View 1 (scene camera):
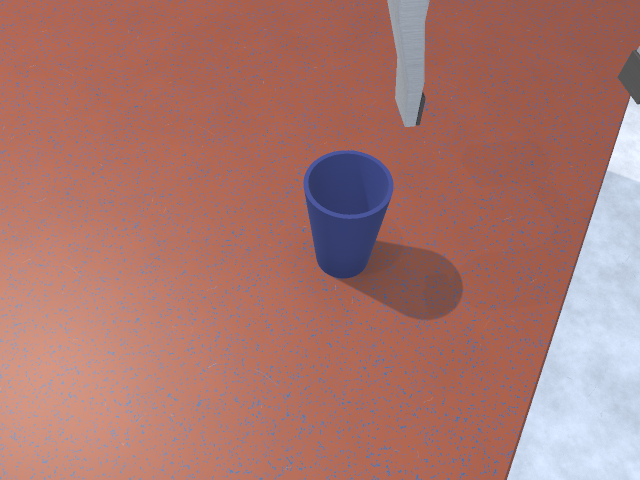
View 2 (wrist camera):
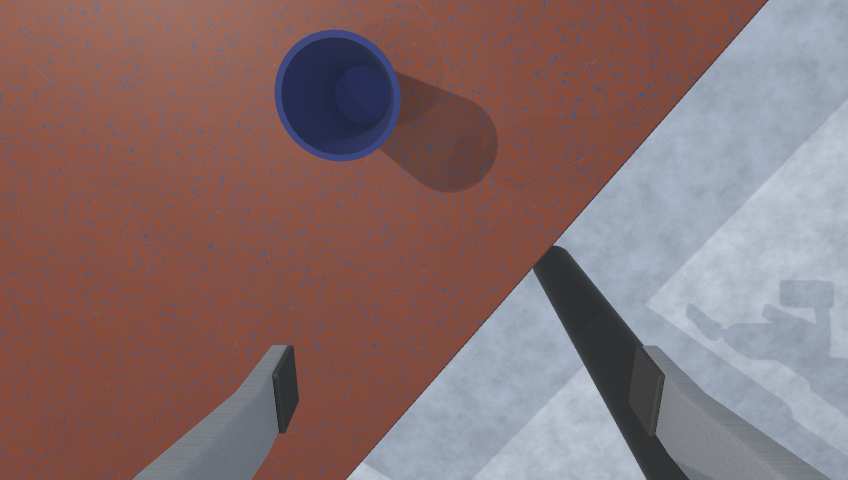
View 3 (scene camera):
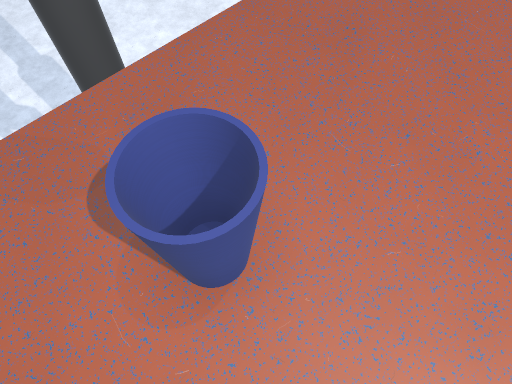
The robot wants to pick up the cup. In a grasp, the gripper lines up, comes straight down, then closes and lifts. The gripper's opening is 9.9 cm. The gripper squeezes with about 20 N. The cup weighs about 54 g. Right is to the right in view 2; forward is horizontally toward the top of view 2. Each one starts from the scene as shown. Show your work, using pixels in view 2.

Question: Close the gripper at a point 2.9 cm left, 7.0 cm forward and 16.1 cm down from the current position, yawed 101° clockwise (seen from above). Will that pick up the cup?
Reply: Open fingertips: (386, 190) and (413, 13)
Their height above the table: 6.7 cm
Way in: clear.
The fingers overlap it by 2.9 cm from their tips.
They meet a corner or a slope.
That's too steep for friction to hold.
Answer: No

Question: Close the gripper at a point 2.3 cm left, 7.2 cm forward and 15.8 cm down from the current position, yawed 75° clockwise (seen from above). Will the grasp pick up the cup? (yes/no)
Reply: Open fingertips: (383, 9) and (431, 186)
Their height above the table: 7.0 cm
Way in: clear.
The fingers overlap it by 2.6 cm from their tips.
They only catch its edge, so the first finger pushes it aside.
Answer: no

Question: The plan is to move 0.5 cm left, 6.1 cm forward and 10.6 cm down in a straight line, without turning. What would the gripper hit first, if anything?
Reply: Path of the gripper's tip: (463, 373) to (442, 131)
Height above the table: 22.8 cm to 12.2 cm
Nothing is in the way.
Answer: Nothing
